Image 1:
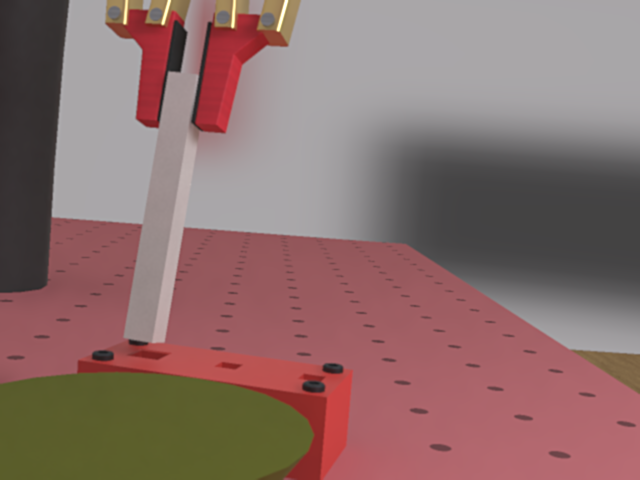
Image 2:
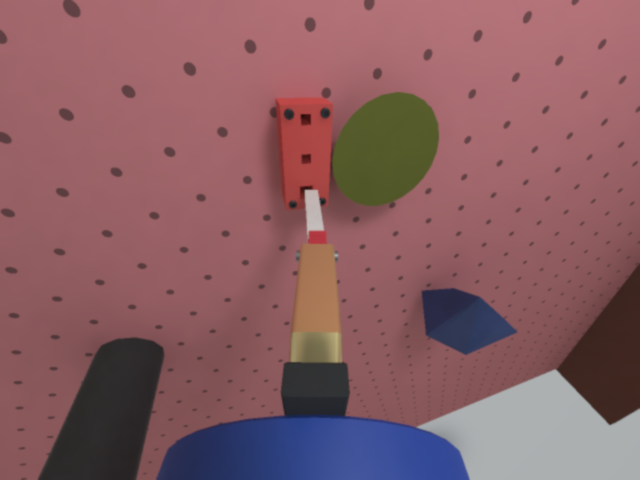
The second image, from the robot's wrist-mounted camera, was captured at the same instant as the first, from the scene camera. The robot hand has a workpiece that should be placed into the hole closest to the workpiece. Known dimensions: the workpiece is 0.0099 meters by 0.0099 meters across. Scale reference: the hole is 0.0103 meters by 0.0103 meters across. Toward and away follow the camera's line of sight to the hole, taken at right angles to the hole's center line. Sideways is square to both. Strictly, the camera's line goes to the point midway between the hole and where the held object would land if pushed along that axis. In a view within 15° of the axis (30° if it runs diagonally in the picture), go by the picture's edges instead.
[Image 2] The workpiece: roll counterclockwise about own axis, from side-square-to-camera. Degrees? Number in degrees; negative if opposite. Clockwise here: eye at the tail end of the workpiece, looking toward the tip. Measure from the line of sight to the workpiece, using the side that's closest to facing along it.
-5
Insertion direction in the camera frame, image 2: [-0.25, -0.58, 0.78]
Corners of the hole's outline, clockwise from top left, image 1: [127, 355], [141, 348], [170, 353], [157, 359]
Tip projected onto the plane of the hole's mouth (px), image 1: [143, 355]
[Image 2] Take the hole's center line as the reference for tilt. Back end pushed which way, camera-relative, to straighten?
Away from the camera.
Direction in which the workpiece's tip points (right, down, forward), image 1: [-0.15, 0.99, -0.07]
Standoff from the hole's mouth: 5 mm
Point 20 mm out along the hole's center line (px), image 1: [153, 293]
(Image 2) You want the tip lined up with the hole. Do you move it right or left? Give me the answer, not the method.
Left
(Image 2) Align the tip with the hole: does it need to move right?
No
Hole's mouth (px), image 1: [149, 354]
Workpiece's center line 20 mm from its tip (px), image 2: [312, 208]
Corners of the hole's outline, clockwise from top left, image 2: [300, 187], [312, 185], [312, 197], [300, 198]
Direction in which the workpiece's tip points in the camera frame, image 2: [-0.07, -0.57, 0.82]
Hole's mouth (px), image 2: [306, 192]
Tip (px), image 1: [144, 340]
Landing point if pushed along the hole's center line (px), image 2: [309, 192]
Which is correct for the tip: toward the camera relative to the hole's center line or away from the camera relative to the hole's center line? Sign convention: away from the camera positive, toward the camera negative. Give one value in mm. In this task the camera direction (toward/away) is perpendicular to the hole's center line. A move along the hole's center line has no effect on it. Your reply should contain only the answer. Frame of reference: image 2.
2
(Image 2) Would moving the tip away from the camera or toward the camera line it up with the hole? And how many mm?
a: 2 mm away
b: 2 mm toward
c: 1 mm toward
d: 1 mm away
b
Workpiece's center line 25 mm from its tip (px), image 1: [157, 263]
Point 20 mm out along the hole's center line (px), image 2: [312, 204]
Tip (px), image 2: [311, 195]
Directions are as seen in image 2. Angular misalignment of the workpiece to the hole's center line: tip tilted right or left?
Right
